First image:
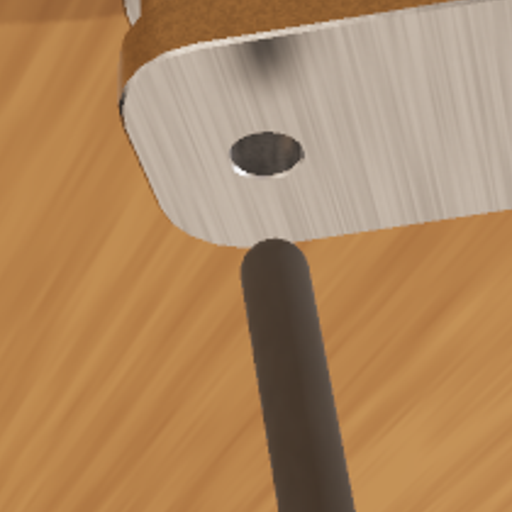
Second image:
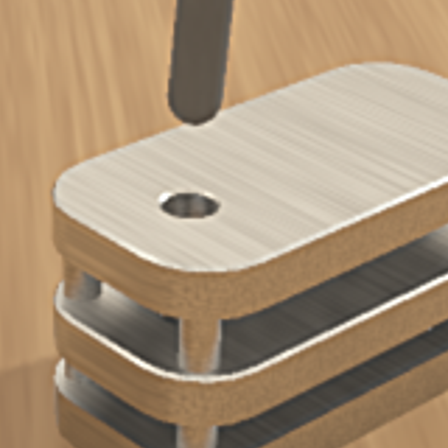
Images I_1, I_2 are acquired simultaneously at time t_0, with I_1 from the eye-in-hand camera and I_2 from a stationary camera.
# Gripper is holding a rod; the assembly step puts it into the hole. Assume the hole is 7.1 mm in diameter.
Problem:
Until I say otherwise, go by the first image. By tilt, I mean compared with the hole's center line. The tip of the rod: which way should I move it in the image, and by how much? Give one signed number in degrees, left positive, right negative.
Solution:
-6°
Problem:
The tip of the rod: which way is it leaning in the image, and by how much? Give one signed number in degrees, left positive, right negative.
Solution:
6°
